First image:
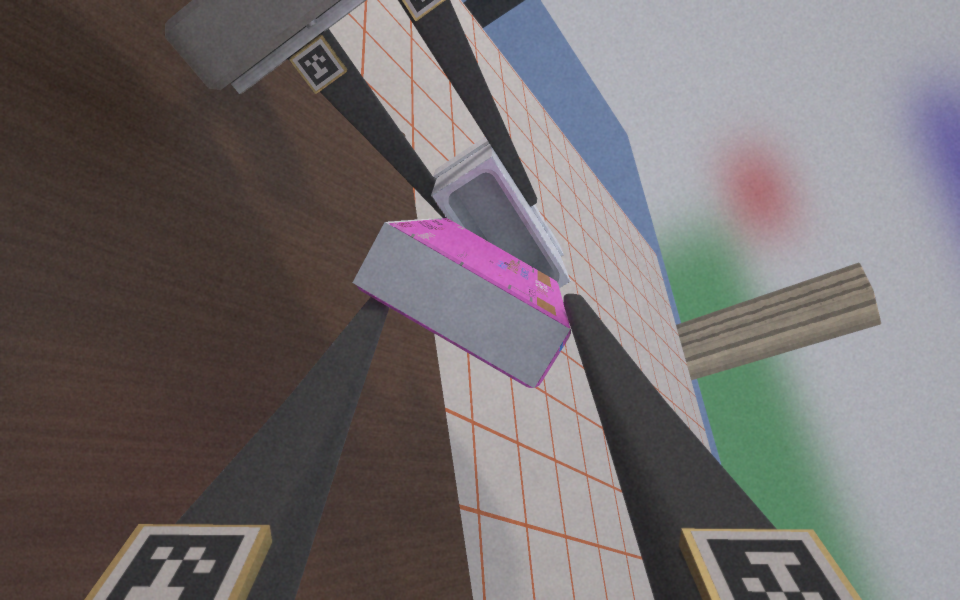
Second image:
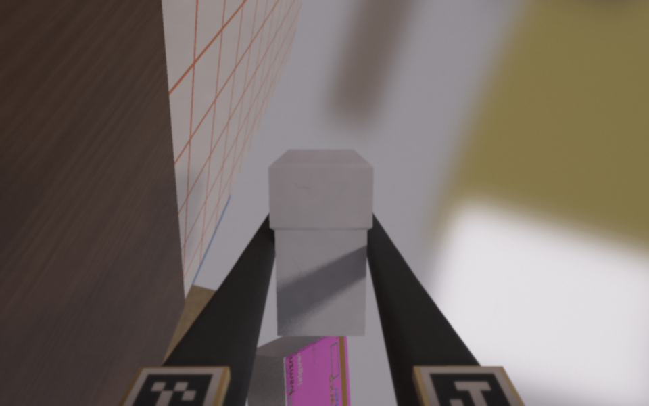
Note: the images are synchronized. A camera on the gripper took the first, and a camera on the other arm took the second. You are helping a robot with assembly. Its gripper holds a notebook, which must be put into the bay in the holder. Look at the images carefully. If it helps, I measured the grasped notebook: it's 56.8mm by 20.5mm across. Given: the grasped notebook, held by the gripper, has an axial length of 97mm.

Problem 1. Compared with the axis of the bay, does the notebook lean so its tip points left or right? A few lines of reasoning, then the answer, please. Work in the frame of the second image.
Tip at [301, 337]
20 mm back along its center line: [303, 382]
If it were straight, that would be at [302, 376]
The difference has a component of 1.9 px right
At about 2.19 px/mm, that's 1.9 / 2.19 = 0.9 mm
Its back end leans asin(0.9 / 20) = 3° that way, so its tip points left
=> left

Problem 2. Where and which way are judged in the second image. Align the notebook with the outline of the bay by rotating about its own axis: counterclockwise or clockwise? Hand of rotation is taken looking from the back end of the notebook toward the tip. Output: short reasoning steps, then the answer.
Across its tip, its midline runs from [284, 335] to [319, 338]
Matched to the bay, that would run from [280, 338] to [322, 336]
So it's rolled about 28° counterclockwise
=> clockwise

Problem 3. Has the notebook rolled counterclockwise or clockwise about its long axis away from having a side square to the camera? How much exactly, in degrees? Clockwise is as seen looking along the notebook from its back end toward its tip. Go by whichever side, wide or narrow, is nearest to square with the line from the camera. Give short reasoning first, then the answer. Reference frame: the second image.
Across its tip, its midline runs from [284, 335] to [319, 338]
Square to the camera, that would run from [280, 338] to [322, 335]
So it's rolled about 32° counterclockwise
=> 32 degrees counterclockwise

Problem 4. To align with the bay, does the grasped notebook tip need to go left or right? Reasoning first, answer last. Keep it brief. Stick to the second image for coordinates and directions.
Tip at [301, 337], bay at [321, 296]
Gap along the axis ≈ 20.7 mm
Pushed straight in, it lands at [301, 294]
Its miss has a component of 20.0 px left
Scale that way ≈ 2.27 px/mm
Offset = 20.0 / 2.27 = 8.8 mm
=> right

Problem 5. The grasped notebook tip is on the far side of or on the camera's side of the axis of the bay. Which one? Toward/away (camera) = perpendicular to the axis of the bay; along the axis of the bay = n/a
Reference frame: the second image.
far side

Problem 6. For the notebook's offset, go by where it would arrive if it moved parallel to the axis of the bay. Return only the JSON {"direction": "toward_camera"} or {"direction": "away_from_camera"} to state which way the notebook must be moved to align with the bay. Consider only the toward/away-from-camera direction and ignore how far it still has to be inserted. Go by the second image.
{"direction": "toward_camera"}

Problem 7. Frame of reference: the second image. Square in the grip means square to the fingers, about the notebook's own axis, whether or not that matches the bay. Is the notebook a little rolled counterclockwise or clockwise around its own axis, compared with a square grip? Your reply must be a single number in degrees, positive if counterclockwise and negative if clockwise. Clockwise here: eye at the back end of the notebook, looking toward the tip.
-29

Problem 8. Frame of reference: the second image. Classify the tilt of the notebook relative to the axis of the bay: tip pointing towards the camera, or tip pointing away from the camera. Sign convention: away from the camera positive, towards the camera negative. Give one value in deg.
15

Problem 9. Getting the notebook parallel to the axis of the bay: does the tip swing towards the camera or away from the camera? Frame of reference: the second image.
towards
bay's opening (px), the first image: [502, 240]
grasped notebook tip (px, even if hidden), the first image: [490, 270]
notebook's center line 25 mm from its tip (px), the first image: [485, 277]
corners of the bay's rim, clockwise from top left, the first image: [444, 198], [489, 169], [558, 279], [515, 304]
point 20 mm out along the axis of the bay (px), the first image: [504, 253]
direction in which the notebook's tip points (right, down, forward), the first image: [0.10, -0.14, 0.98]
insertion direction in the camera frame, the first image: [0.01, -0.38, 0.93]
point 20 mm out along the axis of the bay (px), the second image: [321, 338]
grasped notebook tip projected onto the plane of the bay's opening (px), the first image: [489, 255]

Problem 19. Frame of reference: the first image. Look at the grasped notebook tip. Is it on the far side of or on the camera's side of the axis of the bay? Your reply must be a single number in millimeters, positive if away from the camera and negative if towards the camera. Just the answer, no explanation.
6.6

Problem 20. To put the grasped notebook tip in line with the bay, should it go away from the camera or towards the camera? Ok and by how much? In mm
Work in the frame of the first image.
6.6 mm towards
